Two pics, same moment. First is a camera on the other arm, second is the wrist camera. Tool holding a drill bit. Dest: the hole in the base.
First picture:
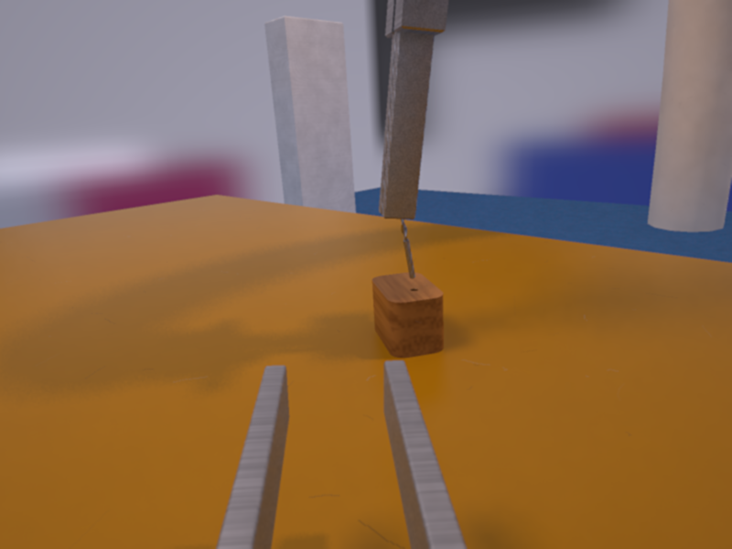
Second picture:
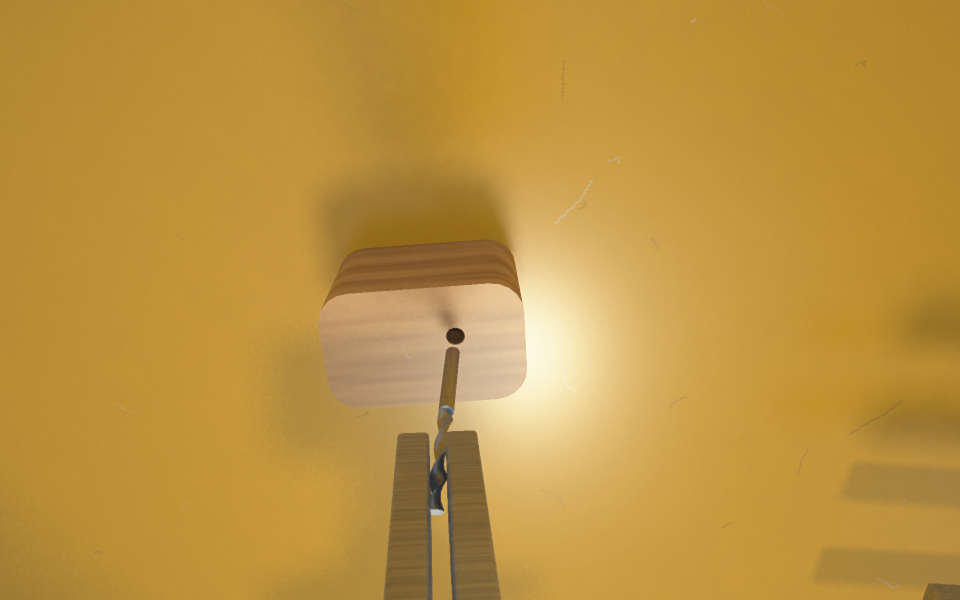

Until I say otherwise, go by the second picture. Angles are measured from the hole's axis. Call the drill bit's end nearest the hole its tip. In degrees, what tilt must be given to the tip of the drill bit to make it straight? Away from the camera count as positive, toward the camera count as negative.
+8°
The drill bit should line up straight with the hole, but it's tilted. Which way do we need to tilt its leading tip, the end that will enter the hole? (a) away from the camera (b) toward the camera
a
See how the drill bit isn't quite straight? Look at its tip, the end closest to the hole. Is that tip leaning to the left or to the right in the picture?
Right
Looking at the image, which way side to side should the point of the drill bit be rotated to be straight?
Left
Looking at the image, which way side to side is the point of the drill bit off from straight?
Right
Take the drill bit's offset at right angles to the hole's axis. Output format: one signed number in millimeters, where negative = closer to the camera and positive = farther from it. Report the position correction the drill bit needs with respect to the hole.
-0.7
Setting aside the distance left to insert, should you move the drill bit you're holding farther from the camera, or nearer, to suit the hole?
Nearer
